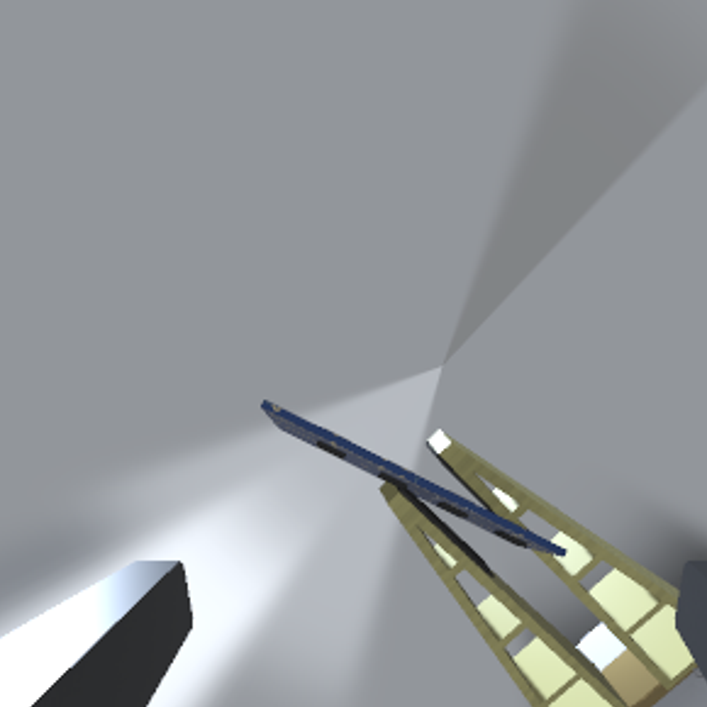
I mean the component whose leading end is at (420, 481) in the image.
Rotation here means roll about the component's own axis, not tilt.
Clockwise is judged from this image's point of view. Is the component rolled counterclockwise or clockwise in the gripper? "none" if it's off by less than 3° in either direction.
Counterclockwise
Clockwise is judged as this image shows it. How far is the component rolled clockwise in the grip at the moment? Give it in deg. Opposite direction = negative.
-20
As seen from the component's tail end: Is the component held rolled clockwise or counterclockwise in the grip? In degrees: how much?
20° clockwise
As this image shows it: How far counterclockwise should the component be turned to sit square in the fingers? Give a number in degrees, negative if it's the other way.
-20
